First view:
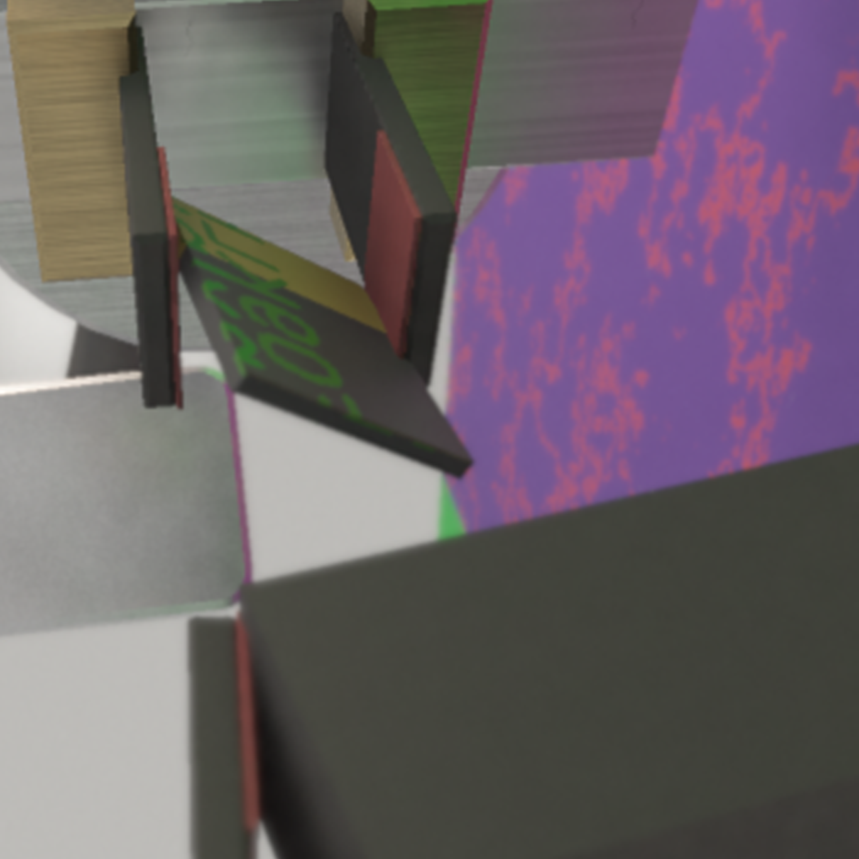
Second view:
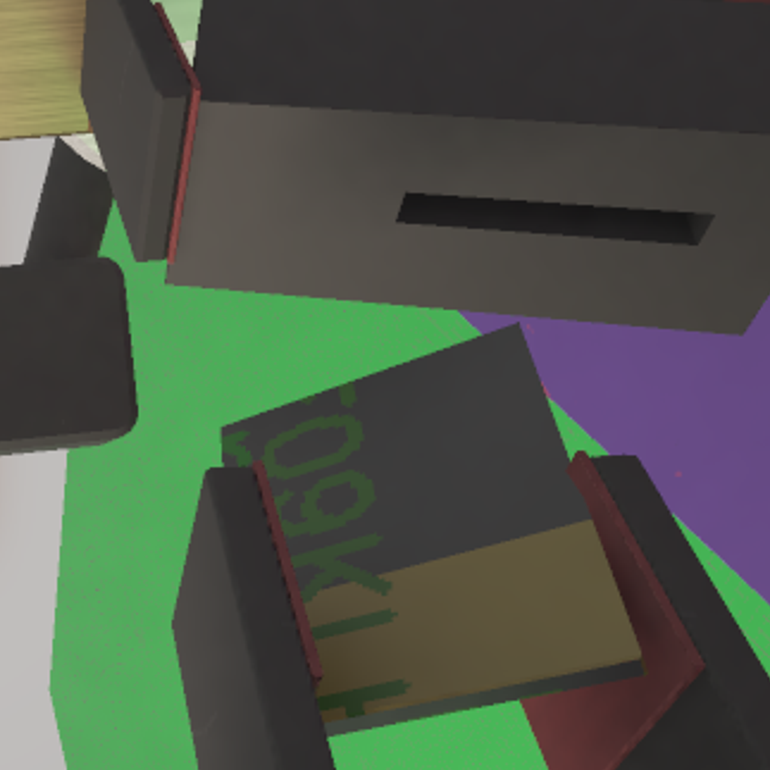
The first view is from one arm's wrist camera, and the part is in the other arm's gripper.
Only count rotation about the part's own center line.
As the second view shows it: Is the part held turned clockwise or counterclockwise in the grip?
counterclockwise
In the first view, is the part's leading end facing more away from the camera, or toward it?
toward
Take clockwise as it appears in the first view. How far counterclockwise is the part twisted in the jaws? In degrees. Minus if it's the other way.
-32
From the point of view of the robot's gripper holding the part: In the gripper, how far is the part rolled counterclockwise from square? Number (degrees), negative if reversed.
32
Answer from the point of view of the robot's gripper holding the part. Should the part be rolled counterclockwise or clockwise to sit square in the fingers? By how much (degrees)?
clockwise, 32°
